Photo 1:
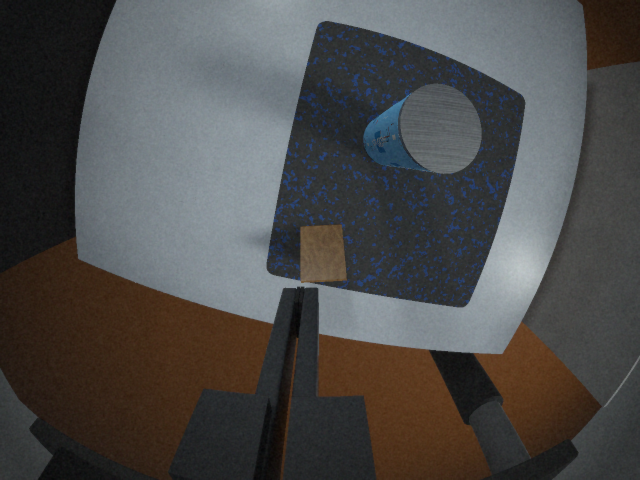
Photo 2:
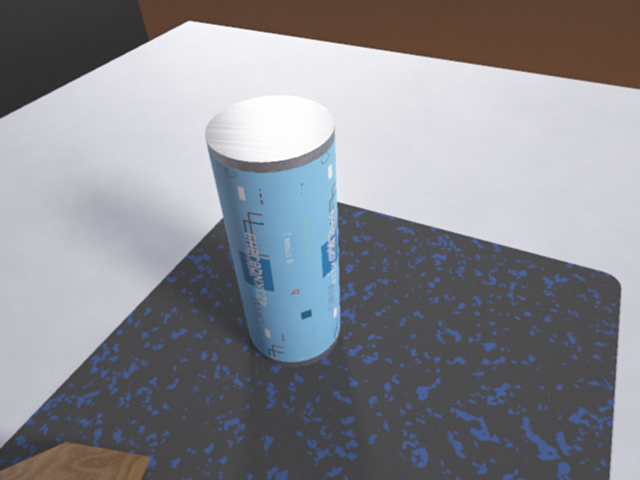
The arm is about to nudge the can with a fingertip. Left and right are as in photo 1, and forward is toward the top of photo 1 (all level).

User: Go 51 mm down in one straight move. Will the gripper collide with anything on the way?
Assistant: No
